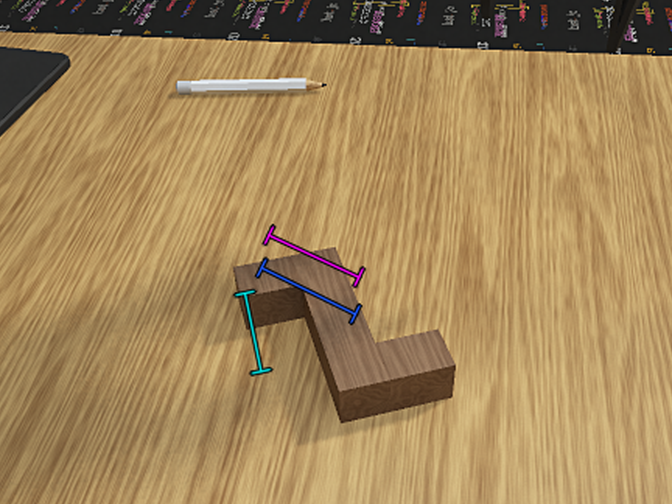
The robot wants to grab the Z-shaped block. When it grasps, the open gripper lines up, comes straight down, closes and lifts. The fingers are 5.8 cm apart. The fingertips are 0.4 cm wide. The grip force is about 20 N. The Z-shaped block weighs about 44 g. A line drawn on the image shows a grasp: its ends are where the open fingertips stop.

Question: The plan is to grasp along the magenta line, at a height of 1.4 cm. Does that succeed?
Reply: No.
